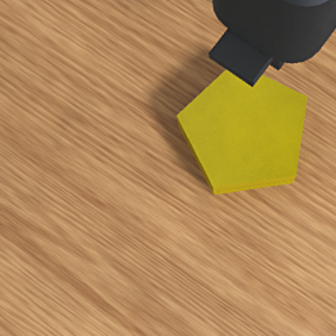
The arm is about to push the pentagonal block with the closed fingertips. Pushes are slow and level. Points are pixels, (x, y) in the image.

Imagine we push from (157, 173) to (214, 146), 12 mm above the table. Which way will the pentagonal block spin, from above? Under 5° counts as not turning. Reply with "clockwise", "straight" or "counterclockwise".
straight
